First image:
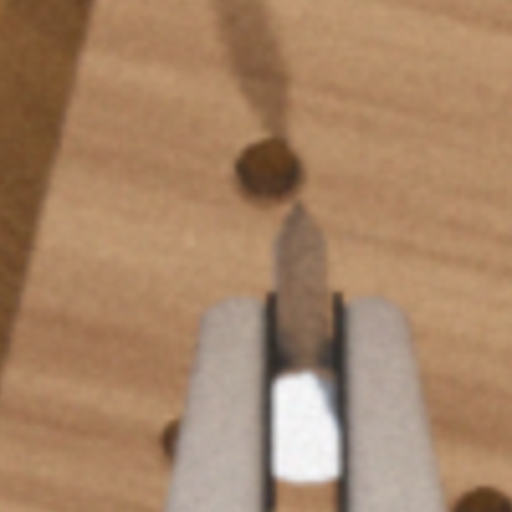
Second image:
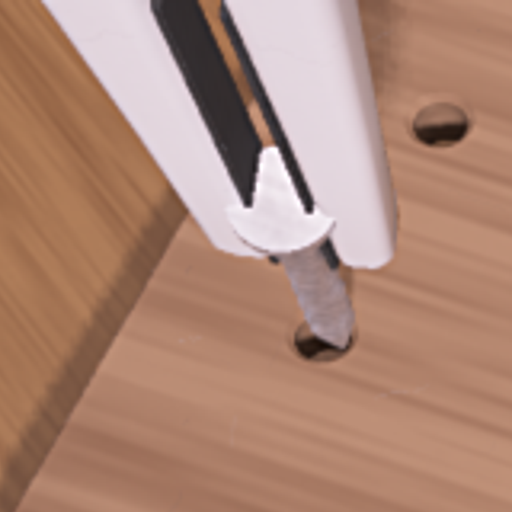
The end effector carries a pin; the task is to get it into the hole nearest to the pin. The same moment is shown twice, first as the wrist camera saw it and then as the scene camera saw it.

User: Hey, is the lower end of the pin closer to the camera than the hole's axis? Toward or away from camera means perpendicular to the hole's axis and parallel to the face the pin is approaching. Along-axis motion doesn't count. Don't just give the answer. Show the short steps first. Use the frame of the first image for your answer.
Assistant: The first image: leading end at (298, 202), hole at (267, 171)
The second image: leading end at (342, 344), hole at (322, 333)
Let g be the gap along the axis, d the offset away from the first image's camera, and s the offset to the right in the first image
s ≈ 2.2 mm
In the first image it looks 2.1 mm out along the axis: 0.34 g + 0.94 d - 0.01 s = 2.1
In the second image it looks -1.2 mm out along the axis: 0.58 g - 0.75 d - 0.32 s = -1.2
Solving: g = 1.4 mm, d = 1.7 mm
Answer: No
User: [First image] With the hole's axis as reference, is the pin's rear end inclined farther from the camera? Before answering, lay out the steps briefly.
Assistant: If it were straight, the pin would be seen about 21° from end-on
It's seen about 32° from end-on
Its rear end leans 32 - 21 = 11° farther from the camera, so its leading end points closer to the camera
Answer: Yes
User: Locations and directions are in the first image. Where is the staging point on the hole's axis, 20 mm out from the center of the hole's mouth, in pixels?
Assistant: (264, 279)
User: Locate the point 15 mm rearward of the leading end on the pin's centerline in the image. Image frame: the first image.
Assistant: (303, 326)
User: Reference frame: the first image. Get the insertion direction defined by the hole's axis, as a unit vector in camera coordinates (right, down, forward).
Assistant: [0.12, -0.35, 0.93]
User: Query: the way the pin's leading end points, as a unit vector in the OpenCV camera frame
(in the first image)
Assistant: [0.08, -0.53, 0.84]
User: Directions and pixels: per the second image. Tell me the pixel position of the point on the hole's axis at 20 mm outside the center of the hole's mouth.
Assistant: (279, 172)
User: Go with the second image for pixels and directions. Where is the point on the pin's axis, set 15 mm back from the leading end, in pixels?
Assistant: (309, 264)
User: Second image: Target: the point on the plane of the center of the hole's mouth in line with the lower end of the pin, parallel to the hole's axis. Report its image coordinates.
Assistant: (345, 355)
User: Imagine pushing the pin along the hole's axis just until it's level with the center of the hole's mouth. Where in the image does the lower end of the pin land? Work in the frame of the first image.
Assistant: (298, 195)
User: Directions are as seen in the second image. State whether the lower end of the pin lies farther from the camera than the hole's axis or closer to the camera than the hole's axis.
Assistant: Closer
